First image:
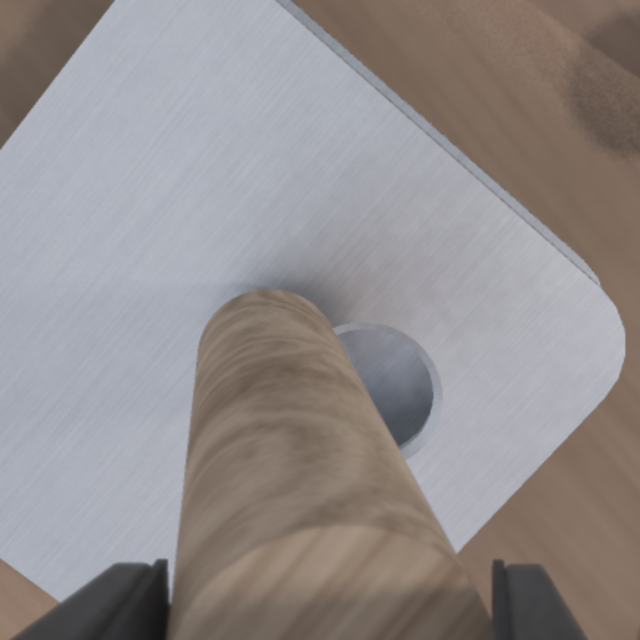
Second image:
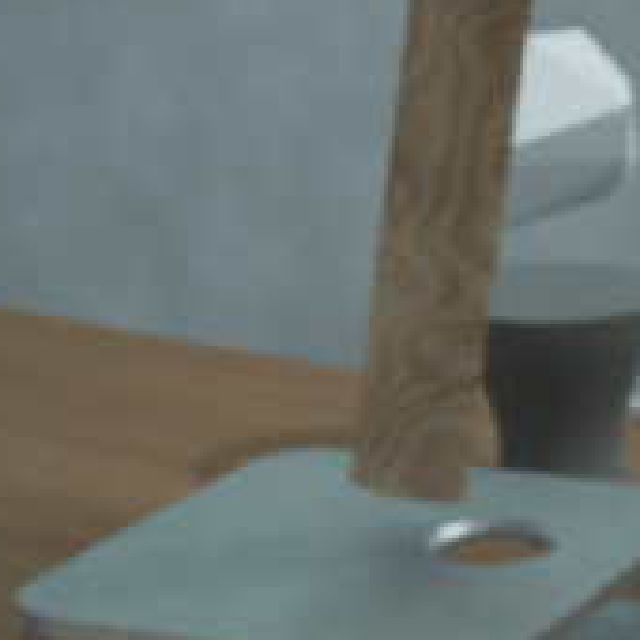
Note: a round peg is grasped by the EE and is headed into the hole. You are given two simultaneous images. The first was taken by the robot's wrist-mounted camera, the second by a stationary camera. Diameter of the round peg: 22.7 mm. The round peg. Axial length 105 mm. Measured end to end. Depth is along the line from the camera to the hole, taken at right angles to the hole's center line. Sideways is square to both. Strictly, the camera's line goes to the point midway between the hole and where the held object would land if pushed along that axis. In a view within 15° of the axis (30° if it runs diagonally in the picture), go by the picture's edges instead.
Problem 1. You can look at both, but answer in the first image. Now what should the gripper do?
Swing the round peg's rear end 10° left and 9° away from the camera, pivoting on its leading end. Shift the round peg 18 mm right and 3 mm away from the camera. Then guide it straight in.

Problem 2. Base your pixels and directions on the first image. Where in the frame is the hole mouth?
(365, 397)

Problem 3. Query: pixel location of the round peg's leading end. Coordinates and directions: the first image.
(268, 357)

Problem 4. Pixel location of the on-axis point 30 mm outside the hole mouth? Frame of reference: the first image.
(346, 461)

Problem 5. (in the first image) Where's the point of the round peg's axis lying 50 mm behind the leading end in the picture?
(287, 446)

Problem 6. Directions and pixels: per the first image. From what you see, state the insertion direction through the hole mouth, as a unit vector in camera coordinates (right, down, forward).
[0.00, -0.24, 0.97]

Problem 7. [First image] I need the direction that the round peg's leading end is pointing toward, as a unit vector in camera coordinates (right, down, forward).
[-0.22, -0.17, 0.96]

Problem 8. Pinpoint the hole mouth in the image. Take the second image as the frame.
(494, 540)

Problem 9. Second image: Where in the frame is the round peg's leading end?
(407, 488)

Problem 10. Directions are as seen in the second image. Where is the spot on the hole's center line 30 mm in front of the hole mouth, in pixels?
(485, 391)

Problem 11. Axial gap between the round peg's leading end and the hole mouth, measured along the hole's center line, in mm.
9 mm

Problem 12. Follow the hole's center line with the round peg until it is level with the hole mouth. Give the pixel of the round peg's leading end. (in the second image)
(411, 533)

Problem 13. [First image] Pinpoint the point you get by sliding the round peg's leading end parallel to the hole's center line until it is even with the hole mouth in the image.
(278, 342)
